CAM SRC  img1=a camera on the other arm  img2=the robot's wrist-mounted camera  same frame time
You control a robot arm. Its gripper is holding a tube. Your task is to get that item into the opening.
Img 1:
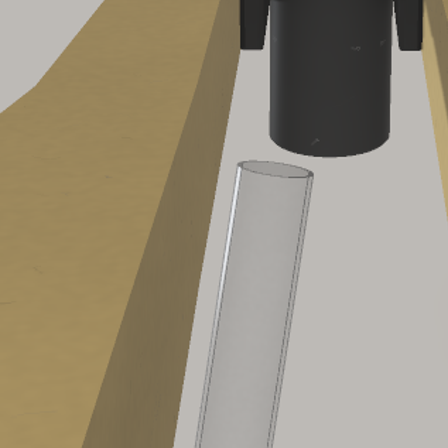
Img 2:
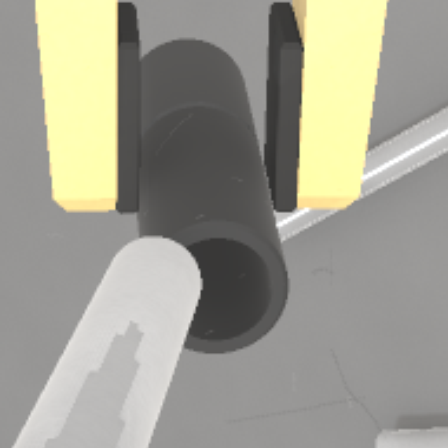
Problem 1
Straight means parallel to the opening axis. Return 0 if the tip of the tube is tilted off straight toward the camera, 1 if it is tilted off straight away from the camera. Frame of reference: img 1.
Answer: 1
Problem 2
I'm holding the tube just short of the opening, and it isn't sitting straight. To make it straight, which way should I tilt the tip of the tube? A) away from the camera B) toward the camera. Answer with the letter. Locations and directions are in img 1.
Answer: B
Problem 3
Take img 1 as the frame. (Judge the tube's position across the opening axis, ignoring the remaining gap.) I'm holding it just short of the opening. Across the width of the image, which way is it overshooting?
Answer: To the left.
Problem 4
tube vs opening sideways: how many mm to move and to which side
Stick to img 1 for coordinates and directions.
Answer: 5.9 mm, right
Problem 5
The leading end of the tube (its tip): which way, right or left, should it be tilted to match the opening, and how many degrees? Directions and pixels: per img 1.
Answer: Left, 8°
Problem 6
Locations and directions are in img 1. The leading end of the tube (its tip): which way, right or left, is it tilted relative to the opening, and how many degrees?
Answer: Right, 8°
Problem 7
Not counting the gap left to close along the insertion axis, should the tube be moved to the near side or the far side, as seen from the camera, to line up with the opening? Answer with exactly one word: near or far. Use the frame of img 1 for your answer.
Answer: far
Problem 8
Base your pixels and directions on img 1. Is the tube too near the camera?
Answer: Yes
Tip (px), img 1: (275, 169)
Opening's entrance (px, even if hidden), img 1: (329, 137)
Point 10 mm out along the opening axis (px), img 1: (328, 221)
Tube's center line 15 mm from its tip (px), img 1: (255, 303)
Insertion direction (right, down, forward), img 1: [0.03, -0.97, -0.22]
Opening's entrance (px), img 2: (216, 289)
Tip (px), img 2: (154, 283)
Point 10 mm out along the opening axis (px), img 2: (224, 335)
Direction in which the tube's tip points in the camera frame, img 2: [0.08, -0.30, 0.95]
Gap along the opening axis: 3.0 mm
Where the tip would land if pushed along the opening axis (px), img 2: (152, 269)
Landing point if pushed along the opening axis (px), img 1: (275, 143)
